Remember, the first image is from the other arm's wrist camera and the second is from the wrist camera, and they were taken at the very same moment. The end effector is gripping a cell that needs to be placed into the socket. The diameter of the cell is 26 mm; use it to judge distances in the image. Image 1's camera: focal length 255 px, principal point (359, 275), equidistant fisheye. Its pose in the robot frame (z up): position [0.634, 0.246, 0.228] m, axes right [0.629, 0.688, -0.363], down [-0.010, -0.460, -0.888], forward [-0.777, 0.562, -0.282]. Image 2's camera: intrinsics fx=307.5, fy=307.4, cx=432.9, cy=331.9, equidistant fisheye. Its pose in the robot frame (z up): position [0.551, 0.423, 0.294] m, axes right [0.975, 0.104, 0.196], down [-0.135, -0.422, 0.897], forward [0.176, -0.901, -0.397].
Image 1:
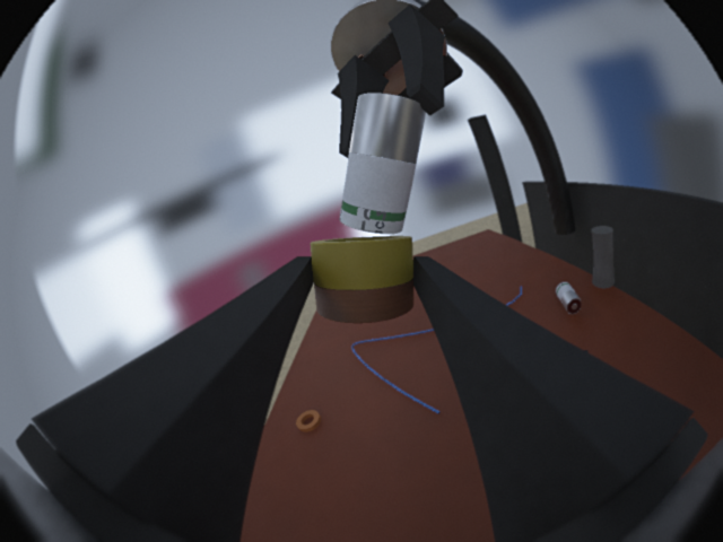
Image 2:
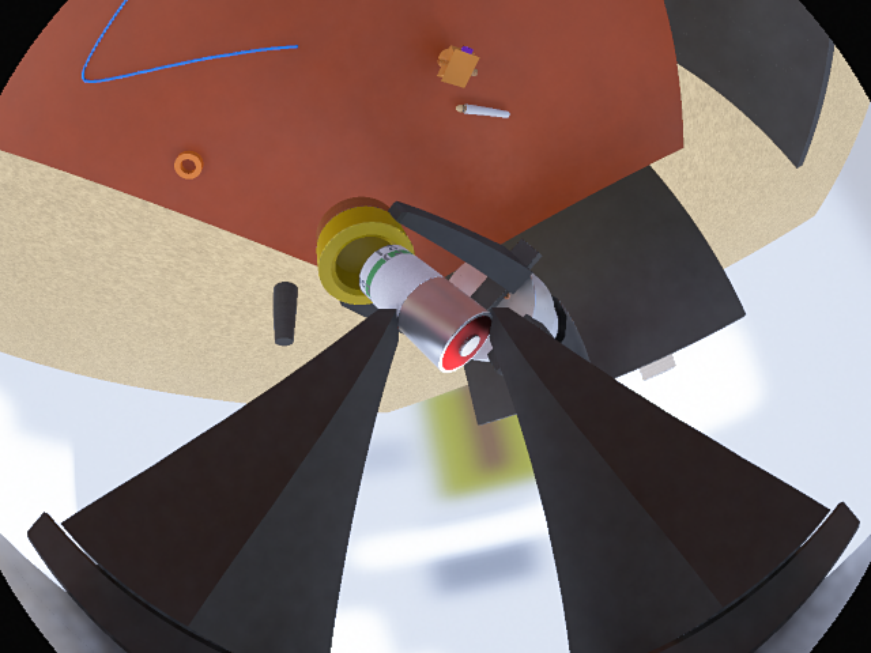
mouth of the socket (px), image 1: (361, 238)
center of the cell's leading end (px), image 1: (371, 224)
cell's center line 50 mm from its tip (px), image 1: (392, 102)
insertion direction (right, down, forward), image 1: [0.06, 0.98, 0.19]
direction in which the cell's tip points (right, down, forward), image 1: [-0.15, 0.88, 0.46]
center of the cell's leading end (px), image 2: (385, 271)
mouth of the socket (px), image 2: (367, 267)
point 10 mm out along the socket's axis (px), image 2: (371, 280)
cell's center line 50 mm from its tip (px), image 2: (468, 344)
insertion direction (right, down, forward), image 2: [-0.33, -0.70, 0.63]
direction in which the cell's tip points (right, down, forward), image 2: [-0.64, -0.60, 0.48]
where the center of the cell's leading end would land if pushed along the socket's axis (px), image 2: (382, 264)
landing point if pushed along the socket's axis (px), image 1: (372, 238)

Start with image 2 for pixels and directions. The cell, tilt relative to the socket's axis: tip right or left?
left

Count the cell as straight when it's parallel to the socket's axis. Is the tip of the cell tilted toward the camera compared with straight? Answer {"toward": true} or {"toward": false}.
{"toward": true}
